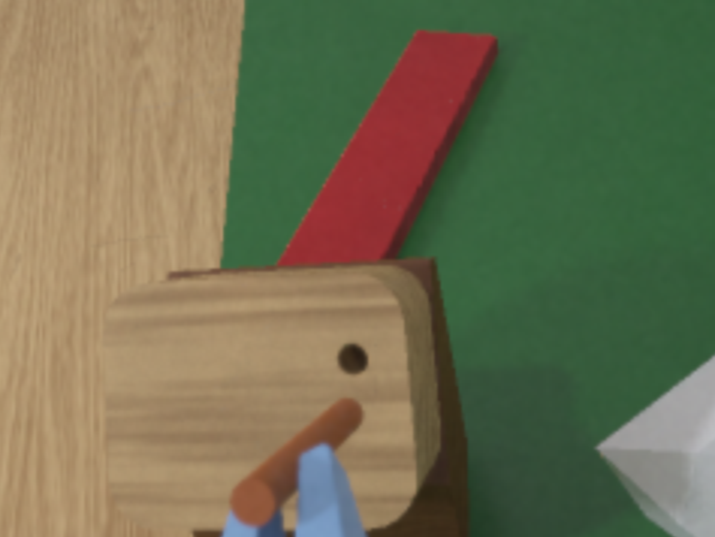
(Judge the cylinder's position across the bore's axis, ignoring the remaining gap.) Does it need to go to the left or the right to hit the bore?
left
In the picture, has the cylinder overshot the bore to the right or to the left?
It has overshot to the right.
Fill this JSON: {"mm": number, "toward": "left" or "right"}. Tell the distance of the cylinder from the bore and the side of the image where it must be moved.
{"mm": 3.4, "toward": "left"}
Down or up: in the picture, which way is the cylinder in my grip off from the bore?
down
